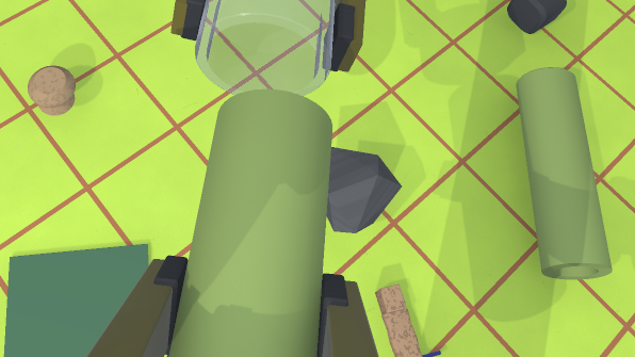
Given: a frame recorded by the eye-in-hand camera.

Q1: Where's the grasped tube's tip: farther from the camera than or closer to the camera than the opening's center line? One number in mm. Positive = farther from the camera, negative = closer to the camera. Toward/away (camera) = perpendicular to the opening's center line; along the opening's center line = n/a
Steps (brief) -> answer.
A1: Tip at (274, 124), opening at (262, 61)
Gap along the axis ≈ 22.8 mm
Pushed straight in, it lands at (282, 65)
Its miss has a component of 0.9 px farther from the camera
Scale that way ≈ 2.0 px/mm
Offset = 0.9 / 2.0 = 0.4 mm
=> 0.4

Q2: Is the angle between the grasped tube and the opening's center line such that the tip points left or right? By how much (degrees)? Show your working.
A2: Tip at (274, 124)
50 mm back along its center line: (252, 290)
If it were straight, that would be at (254, 290)
The difference has a component of 2.0 px left
At about 4.03 px/mm, that's 2.0 / 4.03 = 0.5 mm
Its tail end leans asin(0.5 / 50) = 1° that way, so its tip points right
=> 1° right

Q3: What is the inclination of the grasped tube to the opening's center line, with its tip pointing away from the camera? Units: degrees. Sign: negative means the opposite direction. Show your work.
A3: Tip at (274, 124)
50 mm back along its center line: (252, 290)
If it were straight, that would be at (254, 290)
The difference has a component of 0.0 px farther from the camera
At about 1.46 px/mm, that's 0.0 / 1.46 = 0.0 mm
Its tail end leans asin(0.0 / 50) = 0° that way
=> 0

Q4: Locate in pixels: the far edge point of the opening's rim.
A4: (258, 95)

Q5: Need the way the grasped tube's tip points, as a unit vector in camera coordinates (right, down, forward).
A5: [0.12, -0.78, 0.62]

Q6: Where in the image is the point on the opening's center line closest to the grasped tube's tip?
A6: (253, 120)
